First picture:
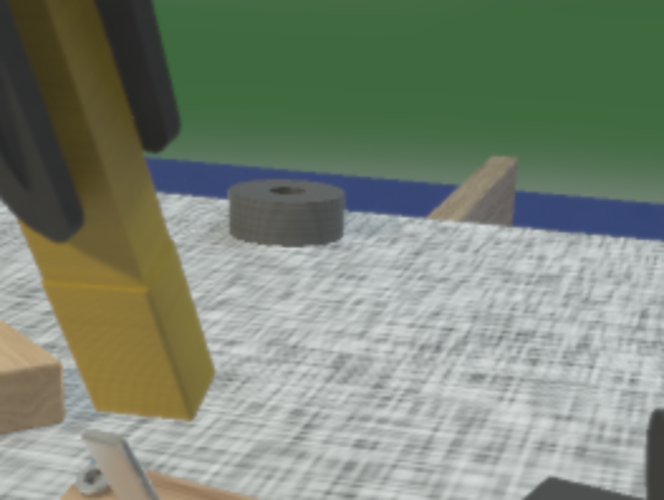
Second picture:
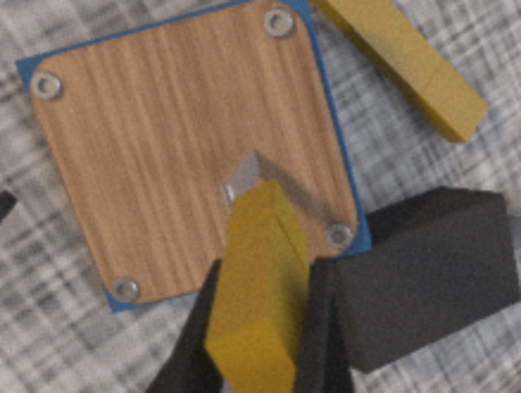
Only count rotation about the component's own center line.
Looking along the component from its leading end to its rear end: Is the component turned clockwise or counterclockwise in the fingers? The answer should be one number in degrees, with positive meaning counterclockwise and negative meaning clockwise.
-23
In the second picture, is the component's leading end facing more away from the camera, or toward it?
Away
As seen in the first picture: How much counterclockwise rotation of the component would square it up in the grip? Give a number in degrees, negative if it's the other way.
-23
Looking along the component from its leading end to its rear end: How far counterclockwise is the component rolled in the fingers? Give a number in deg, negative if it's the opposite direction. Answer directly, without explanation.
-23
